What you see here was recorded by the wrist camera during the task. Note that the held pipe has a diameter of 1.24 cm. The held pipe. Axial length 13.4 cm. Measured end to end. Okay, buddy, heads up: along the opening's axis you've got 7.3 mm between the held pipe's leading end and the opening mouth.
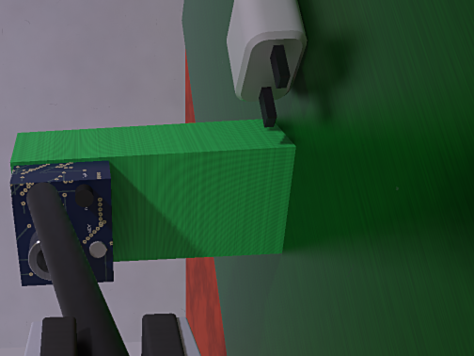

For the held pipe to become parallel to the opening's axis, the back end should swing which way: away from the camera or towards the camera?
away

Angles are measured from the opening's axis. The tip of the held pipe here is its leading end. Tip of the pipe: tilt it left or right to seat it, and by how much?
Right by 10°

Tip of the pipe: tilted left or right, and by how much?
Left by 10°

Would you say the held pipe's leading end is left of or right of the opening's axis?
left

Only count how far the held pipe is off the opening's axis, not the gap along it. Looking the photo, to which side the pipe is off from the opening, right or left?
Left

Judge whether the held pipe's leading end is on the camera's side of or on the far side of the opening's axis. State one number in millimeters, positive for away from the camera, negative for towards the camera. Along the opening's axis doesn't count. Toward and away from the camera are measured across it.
-30

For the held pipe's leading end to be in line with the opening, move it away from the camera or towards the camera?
away

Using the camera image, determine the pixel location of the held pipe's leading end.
(42, 198)

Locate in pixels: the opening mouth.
(51, 259)

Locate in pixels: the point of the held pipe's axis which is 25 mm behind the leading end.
(52, 223)

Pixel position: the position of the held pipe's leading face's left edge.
(26, 197)

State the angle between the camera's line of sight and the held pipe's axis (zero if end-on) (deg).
22

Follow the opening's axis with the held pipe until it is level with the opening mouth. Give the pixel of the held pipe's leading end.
(43, 190)

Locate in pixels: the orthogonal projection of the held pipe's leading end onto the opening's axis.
(51, 268)
